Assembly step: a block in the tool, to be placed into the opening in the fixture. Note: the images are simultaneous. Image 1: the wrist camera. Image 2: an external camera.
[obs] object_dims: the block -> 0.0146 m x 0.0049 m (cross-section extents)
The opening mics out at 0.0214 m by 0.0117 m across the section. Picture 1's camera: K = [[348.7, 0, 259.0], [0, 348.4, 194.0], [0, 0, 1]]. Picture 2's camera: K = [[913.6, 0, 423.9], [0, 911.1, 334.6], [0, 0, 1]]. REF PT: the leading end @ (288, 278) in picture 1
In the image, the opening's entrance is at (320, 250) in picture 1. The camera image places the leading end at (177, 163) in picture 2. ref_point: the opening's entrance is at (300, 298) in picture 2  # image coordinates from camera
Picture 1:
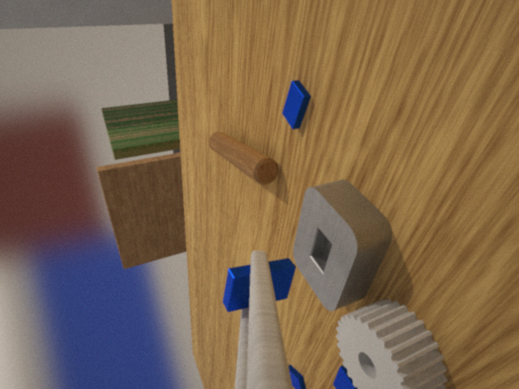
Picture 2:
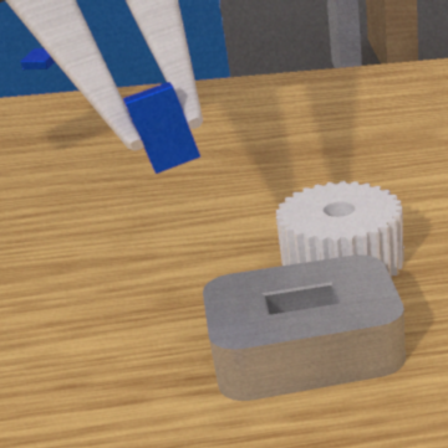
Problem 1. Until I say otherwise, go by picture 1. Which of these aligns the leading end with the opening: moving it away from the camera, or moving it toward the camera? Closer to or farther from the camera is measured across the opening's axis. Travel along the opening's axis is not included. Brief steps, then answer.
Picture 1: leading end at (288, 278), opening at (320, 250)
Picture 2: leading end at (177, 163), opening at (300, 298)
Let g be the gap along the axis, d the offset away from picture 1's camera, and s the offset downward in picture 1
s ≈ 6.5 mm
In picture 1 it looks 13.8 mm out along the axis: 0.88 g + 0.48 d - 0.01 s = 13.8
In picture 2 it looks -32.6 mm across the axis (right is positive): 0.89 d + 0.46 s = -32.6
Solving: g = 37.6 mm, d = -40.0 mm
Answer: Away
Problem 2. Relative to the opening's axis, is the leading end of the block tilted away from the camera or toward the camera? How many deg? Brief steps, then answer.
If it were straight, the block would be seen about 67° from end-on
It's seen about 59° from end-on
Its back end leans 67 - 59 = 8° toward the camera, so its leading end points away from the camera
Answer: Away, 8°
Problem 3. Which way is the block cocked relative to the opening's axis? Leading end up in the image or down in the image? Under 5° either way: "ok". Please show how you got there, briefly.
Leading end at (288, 278)
20 mm back along its center line: (237, 288)
If it were straight, that would be at (237, 296)
The difference has a component of 7.4 px up in the image
At about 3.09 px/mm, that's 7.4 / 3.09 = 2.4 mm
Its back end leans asin(2.4 / 20) = 7° that way, so its leading end points down in the image
Answer: Down
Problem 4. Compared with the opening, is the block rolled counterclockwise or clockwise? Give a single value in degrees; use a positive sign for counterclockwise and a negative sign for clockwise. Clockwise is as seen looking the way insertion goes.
9
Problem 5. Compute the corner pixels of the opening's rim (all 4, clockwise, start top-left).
(317, 228), (331, 244), (322, 272), (310, 256)
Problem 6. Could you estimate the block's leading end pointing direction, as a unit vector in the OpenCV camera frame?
[0.88, -0.06, 0.47]
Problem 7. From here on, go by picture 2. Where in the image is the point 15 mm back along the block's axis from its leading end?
(158, 118)
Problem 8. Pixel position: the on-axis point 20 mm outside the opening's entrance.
(294, 242)
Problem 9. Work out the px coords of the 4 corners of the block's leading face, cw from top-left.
(153, 168), (197, 151), (201, 157), (156, 174)
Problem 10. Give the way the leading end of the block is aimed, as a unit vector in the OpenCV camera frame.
[0.19, 0.76, 0.63]
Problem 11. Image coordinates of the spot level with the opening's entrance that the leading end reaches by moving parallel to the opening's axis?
(197, 269)
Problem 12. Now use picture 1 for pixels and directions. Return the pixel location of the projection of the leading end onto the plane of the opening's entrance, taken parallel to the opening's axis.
(371, 249)
